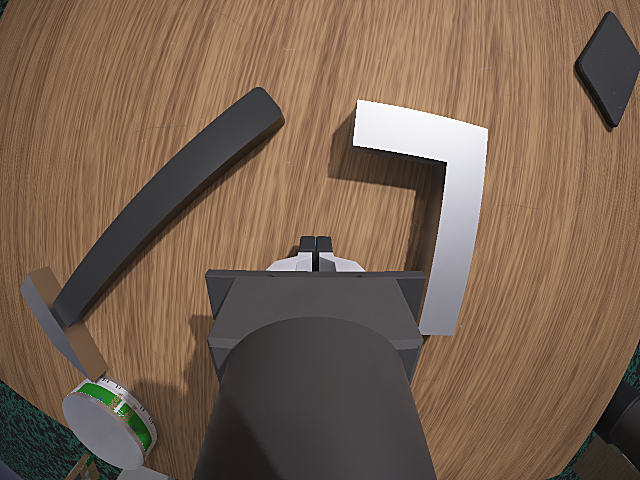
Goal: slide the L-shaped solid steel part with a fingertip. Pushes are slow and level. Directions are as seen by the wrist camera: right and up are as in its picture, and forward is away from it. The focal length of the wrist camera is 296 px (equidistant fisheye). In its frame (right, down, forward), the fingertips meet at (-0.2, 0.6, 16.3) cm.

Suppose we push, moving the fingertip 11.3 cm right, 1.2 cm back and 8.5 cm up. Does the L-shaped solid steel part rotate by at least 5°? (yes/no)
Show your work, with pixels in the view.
The push goes from (315, 250) to (495, 113).
In the view, it goes mostly right.
The center of mass is at (436, 202).
The push's line passes above the center of mass.
Pushing right, above the center of mass, turns it clockwise.
Answer: yes

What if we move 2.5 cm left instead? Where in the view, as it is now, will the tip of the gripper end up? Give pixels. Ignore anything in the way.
(270, 250)

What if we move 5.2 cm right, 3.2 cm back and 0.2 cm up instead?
(426, 247)

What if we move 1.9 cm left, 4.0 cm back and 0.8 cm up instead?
(269, 234)

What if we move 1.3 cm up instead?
(315, 226)
